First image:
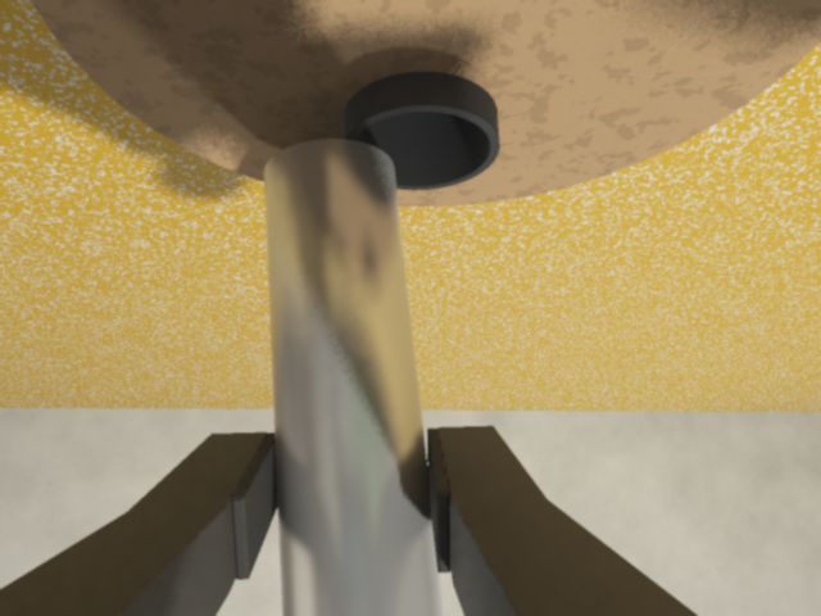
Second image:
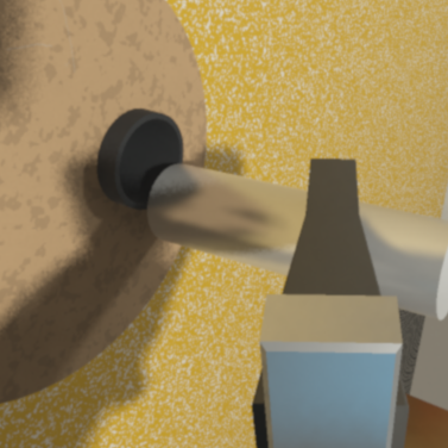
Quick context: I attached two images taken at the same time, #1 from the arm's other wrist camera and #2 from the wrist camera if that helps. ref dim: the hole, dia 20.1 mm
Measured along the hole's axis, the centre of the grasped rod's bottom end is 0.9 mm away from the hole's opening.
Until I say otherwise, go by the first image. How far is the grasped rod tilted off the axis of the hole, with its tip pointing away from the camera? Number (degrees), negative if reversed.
0

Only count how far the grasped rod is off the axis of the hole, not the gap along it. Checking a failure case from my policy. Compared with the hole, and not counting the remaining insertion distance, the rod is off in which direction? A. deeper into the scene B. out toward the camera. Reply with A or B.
A

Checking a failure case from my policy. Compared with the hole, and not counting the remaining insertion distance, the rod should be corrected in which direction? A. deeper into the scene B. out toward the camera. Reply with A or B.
B

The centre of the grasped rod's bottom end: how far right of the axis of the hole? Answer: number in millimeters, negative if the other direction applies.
-13.4

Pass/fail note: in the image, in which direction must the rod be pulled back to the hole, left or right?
Right

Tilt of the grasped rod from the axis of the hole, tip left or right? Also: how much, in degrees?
4° left

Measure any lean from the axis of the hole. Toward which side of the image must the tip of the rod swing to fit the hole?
Right

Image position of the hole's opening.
(421, 152)

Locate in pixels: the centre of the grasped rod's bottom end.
(330, 175)

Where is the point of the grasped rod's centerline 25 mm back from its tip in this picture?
(342, 335)

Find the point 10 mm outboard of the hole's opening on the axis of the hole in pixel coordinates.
(423, 216)

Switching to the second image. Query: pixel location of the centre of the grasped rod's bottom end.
(175, 202)

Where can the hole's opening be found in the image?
(151, 162)

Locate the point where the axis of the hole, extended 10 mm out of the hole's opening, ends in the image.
(187, 172)

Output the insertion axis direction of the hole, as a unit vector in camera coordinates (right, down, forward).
[-0.89, -0.26, 0.37]

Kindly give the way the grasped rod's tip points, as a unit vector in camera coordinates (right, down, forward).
[-0.89, -0.19, 0.42]

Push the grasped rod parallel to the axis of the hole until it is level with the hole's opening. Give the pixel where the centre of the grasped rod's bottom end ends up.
(172, 201)

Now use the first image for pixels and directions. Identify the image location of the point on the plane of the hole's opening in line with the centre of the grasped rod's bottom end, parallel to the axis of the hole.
(330, 169)

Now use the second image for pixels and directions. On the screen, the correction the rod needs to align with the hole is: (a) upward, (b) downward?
(a) upward

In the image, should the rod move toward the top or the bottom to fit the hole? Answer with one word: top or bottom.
top
